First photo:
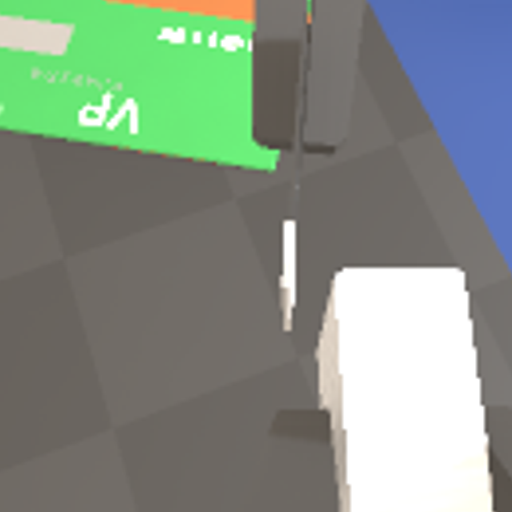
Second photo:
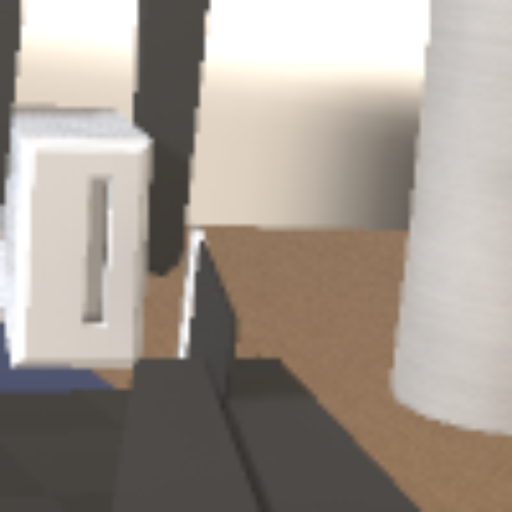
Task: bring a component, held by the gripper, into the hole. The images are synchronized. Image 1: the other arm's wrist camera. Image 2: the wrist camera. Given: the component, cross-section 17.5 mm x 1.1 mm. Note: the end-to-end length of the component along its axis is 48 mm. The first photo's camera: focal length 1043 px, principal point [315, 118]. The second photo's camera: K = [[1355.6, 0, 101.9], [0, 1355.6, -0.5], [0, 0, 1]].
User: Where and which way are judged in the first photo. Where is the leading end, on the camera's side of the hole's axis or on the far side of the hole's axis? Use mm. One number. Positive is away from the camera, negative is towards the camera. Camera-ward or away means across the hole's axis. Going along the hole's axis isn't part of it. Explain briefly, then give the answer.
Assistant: The first photo: leading end at [286, 310], hole at [370, 303]
The second photo: leading end at [188, 291], hole at [97, 251]
Let g be the gap along the axis, d the offset away from the first photo's camera, and s the offset to the right in the first photo
s ≈ -12.3 mm
In the first photo it looks 0.0 mm out along the axis: 0.94 g - 0.35 d - 0.02 s = 0.0
In the second photo it looks 10.1 mm out along the axis: 0.24 g + 0.78 d - 0.58 s = 10.1
Solving: g = 1.0 mm, d = 3.5 mm
Answer: 3.5

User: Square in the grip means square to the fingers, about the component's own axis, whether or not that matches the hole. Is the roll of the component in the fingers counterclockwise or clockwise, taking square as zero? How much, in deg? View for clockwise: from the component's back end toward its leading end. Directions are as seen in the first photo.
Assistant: clockwise, 6 degrees

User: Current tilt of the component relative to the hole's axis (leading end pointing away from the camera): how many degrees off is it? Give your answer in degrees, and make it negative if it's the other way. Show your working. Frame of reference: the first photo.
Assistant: Leading end at [286, 310]
30 mm back along its center line: [298, 134]
If it were straight, that would be at [278, 133]
The difference has a component of 1.1 px away from the camera
At about 3.09 px/mm, that's 1.1 / 3.09 = 0.4 mm
Its back end leans asin(0.4 / 30) = 1° that way, so its leading end points towards the camera
Answer: -1

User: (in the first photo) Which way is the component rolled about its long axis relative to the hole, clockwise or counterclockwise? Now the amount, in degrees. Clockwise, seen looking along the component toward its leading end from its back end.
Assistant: clockwise, 4 degrees

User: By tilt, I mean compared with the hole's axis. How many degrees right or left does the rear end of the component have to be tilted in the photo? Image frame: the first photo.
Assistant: 6° left.

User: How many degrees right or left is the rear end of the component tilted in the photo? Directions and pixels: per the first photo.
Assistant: 6° right.

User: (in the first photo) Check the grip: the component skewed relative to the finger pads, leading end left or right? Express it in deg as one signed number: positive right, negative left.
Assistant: 0

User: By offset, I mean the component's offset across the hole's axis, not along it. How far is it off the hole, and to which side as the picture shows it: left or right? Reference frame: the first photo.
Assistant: 12.3 mm to the left
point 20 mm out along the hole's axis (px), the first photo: [360, 180]
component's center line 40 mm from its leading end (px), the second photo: [217, 386]
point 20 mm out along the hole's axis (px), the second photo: [118, 289]
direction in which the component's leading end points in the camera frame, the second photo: [-0.01, -0.03, 1.00]
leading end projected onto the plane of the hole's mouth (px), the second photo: [186, 289]
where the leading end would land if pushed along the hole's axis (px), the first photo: [286, 317]
